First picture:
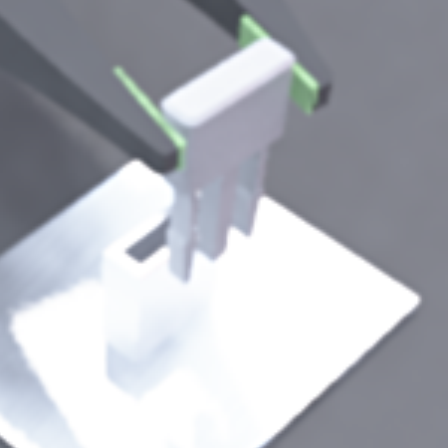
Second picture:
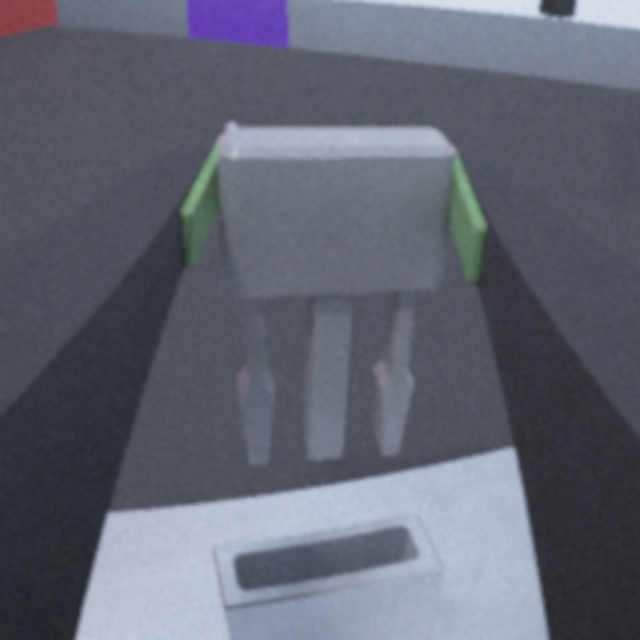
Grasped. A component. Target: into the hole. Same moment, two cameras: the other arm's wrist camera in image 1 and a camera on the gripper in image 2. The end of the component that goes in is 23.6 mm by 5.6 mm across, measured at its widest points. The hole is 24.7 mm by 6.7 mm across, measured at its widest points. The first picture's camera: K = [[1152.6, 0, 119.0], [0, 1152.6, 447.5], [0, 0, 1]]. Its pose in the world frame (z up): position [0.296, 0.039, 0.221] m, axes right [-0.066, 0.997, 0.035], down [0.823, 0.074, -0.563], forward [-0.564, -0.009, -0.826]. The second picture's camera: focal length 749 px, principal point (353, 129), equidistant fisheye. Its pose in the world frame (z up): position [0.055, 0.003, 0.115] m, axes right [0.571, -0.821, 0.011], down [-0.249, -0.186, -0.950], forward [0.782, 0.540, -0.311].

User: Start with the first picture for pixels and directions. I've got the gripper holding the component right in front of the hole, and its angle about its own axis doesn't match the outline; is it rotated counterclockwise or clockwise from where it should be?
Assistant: It's rotated 5° clockwise from where it should be.
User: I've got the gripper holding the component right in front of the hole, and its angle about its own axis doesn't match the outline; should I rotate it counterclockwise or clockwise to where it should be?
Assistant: Rotate it 5° counterclockwise.
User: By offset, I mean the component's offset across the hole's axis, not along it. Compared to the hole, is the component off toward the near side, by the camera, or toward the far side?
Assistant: Toward the near side, 11.7 mm.
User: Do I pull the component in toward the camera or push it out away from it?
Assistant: Push it out away from the camera, 11.7 mm.
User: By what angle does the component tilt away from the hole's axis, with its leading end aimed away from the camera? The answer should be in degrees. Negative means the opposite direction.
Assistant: 2
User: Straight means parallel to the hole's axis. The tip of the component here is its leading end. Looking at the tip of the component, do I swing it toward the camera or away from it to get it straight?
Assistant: Toward
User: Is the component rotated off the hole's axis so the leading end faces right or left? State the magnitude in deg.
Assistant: right, 1°
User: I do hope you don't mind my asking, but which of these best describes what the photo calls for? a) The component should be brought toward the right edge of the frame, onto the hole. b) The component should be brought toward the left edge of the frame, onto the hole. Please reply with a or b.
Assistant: b
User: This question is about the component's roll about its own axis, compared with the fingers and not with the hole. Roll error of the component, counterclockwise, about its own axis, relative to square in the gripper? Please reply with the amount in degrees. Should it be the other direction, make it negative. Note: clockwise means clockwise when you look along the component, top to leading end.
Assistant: 10
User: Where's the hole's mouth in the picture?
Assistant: (167, 231)
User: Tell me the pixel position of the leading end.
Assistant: (211, 253)
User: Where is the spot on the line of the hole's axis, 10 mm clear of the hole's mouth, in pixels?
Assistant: (170, 198)
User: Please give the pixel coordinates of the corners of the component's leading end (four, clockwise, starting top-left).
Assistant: (166, 270), (237, 221), (255, 236), (184, 285)
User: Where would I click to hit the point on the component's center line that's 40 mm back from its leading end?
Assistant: (226, 107)
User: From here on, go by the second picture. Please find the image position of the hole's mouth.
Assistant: (326, 558)
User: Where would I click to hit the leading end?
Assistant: (322, 448)
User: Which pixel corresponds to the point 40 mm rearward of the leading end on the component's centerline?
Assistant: (334, 193)
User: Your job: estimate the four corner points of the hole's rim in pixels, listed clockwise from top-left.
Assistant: (230, 554), (406, 524), (422, 558), (238, 592)
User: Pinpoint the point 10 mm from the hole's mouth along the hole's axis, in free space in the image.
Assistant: (325, 510)
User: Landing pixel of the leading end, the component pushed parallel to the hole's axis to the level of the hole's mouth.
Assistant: (323, 480)
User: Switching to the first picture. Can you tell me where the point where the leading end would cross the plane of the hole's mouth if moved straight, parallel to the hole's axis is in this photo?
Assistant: (208, 274)
